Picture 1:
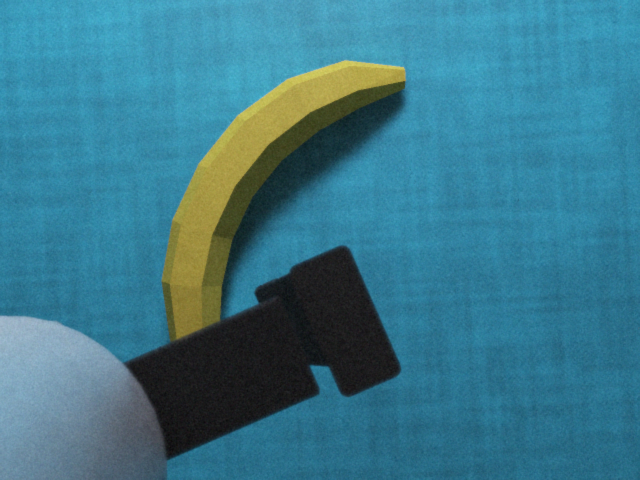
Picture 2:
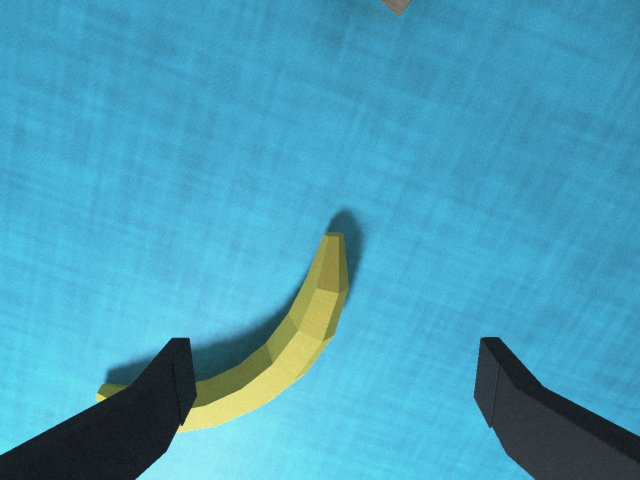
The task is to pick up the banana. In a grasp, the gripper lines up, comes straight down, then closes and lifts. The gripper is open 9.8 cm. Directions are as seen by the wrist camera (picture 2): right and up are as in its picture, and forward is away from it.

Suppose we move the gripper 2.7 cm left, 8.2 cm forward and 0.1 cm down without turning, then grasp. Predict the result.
It's held firmly, and lifts cleanly.

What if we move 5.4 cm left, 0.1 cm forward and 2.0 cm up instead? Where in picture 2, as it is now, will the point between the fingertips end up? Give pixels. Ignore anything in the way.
(177, 310)

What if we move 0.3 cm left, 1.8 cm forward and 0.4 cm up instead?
(323, 342)
